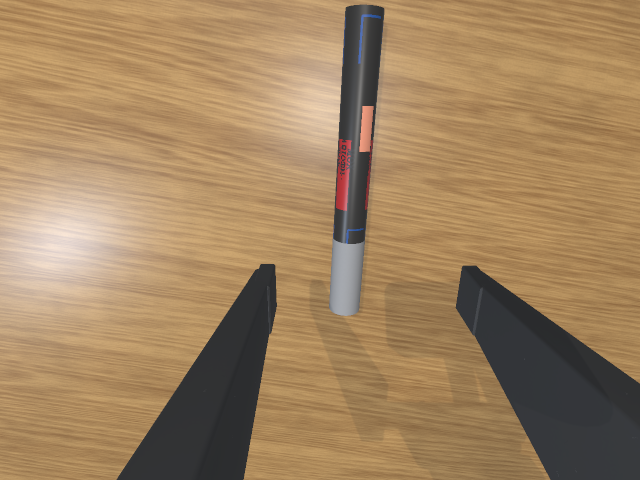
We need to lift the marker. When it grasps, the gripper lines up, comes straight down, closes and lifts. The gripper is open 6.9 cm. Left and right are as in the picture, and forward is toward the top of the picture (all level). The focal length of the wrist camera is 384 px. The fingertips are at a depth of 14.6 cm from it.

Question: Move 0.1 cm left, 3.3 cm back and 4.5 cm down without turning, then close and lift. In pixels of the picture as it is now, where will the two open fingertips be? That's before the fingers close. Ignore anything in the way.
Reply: (286, 302) and (419, 303)

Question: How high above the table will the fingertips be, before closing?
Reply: 1.4 cm

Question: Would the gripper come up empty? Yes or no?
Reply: Yes
